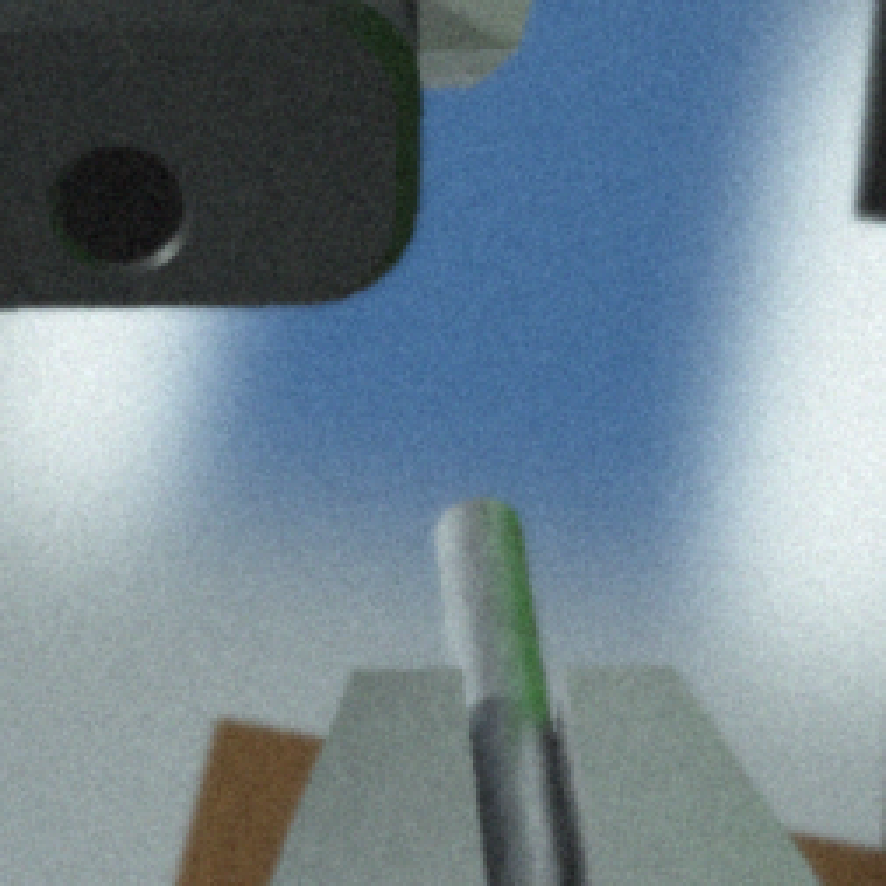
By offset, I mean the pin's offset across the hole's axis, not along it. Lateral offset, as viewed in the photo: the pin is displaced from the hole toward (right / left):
Right
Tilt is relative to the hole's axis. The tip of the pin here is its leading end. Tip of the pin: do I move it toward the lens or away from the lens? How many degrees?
Away from the lens, 2°
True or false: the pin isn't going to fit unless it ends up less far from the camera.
True
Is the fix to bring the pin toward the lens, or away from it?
Toward the lens, 25.7 mm.
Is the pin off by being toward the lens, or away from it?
Away from the lens, 25.7 mm.
